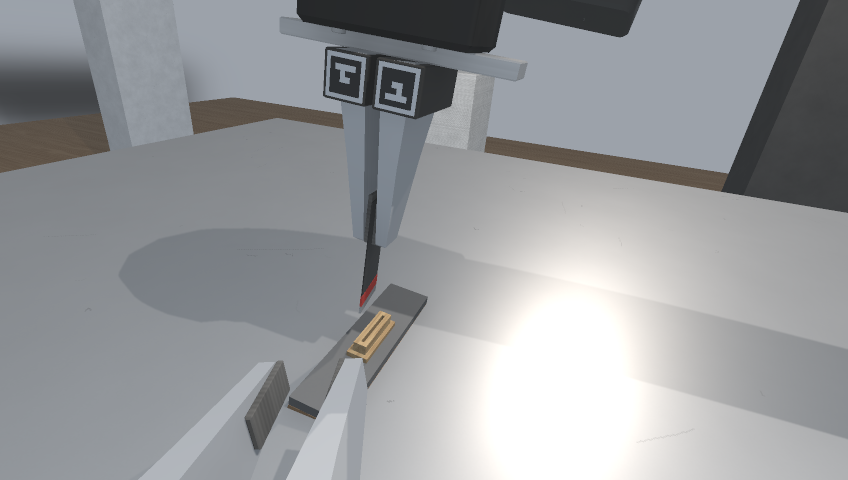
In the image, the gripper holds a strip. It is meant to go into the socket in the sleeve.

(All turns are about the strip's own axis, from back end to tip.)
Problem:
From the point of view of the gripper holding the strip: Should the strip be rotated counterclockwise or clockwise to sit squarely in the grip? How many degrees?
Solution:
8° clockwise

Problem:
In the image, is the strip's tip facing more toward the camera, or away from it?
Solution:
away

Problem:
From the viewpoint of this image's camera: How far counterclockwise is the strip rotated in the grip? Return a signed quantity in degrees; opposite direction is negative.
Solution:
8

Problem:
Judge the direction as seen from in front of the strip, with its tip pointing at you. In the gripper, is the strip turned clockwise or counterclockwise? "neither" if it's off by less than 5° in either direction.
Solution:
clockwise
